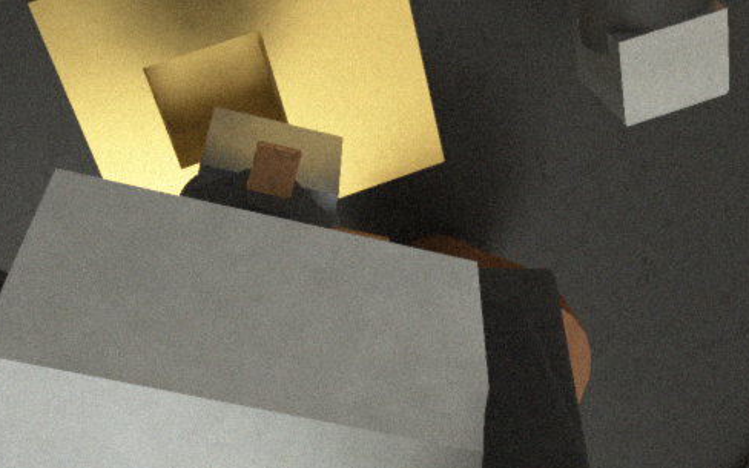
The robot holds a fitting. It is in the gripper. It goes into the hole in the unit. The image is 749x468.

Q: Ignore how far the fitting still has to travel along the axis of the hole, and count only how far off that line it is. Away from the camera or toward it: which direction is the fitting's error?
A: Away from the camera.
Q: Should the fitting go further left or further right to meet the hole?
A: left
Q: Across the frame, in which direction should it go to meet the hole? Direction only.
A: left
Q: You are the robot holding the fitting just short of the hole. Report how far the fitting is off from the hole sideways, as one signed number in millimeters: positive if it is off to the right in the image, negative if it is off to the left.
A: +2 mm
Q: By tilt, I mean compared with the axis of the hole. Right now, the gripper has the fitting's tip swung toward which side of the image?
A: Right
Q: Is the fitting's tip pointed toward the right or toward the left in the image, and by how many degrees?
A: Toward the right, 17°
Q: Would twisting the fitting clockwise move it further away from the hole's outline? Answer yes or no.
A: Yes
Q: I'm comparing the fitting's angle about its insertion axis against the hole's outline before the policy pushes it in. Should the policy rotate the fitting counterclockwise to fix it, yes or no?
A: Yes.
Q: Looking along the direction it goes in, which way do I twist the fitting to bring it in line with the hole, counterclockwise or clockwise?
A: Twist it 27° counterclockwise.
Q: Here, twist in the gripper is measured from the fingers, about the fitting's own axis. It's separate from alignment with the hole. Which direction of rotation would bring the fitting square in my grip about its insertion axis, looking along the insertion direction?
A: Counterclockwise
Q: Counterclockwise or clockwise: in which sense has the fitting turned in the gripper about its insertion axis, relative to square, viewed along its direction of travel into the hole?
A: Clockwise
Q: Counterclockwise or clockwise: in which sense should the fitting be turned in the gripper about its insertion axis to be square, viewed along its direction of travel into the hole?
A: Counterclockwise
